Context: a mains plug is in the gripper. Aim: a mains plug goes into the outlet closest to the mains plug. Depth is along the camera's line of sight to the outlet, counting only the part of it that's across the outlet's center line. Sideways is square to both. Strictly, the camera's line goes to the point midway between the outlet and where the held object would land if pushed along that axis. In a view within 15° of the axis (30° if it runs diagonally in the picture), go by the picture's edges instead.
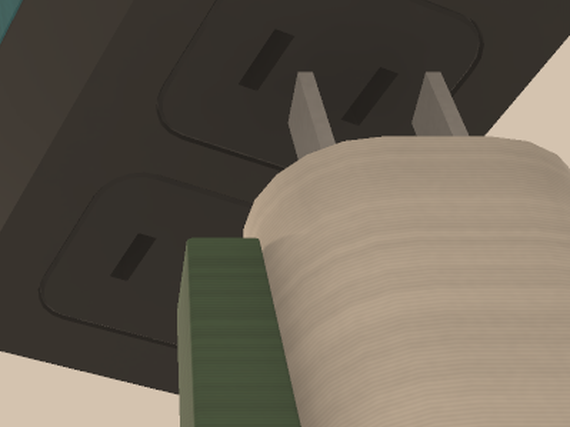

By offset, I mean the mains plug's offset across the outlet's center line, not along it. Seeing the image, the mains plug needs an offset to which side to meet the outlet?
The left

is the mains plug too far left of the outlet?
no

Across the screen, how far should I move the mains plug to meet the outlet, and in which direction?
3 mm to the left

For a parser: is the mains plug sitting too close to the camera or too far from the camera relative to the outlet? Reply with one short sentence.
It is too far from the camera.

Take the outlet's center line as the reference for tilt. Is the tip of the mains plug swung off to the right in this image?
Yes.

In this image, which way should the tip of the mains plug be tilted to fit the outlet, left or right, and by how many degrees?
Left, 4 degrees

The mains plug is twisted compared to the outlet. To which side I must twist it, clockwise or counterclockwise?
Clockwise

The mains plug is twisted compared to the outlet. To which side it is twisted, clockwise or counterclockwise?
Counterclockwise

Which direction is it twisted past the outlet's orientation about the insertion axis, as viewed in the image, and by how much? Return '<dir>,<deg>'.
counterclockwise,24
